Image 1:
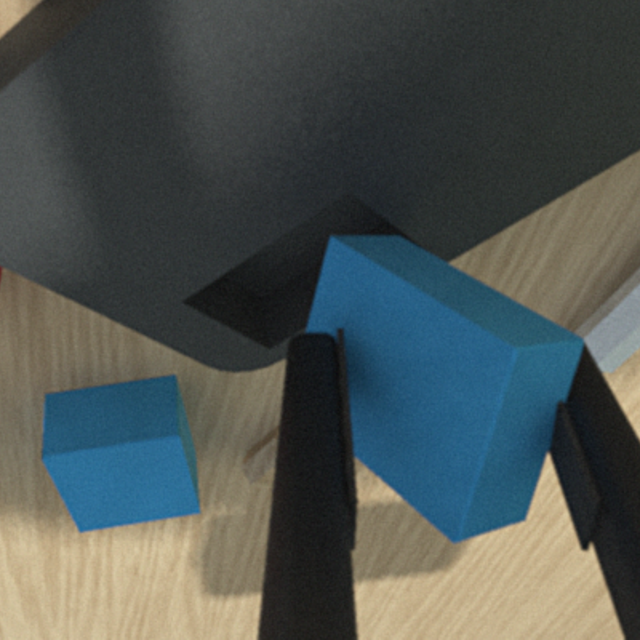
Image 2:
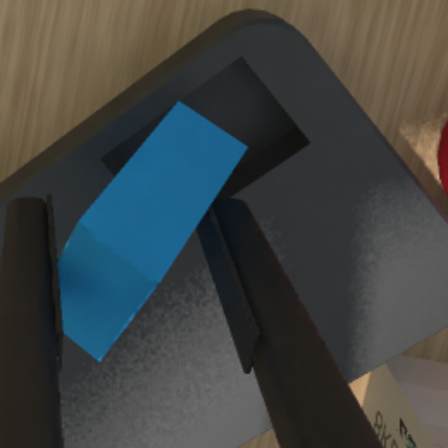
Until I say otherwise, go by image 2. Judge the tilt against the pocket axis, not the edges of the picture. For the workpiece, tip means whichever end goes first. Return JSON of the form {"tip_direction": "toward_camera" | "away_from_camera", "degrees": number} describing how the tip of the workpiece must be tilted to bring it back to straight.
{"tip_direction": "away_from_camera", "degrees": 10}
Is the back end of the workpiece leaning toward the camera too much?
No
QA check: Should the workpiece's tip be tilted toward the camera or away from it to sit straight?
The tip should be tilted 10° away from the camera.
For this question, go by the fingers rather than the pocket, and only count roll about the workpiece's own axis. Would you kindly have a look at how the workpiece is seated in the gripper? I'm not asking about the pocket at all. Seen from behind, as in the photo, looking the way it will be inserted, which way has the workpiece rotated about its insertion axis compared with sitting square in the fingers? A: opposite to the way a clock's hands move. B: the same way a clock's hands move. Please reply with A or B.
B
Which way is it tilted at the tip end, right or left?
right
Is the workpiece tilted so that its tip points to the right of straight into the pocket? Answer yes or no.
yes
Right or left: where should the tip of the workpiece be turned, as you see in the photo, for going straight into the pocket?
left
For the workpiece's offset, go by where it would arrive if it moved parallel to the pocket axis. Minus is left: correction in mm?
4.4 mm
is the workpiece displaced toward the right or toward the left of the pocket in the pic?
toward the left
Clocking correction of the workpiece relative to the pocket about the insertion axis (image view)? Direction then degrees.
CW 25 deg
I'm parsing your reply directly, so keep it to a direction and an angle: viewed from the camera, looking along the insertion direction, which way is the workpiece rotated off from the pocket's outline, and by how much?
counterclockwise 25°
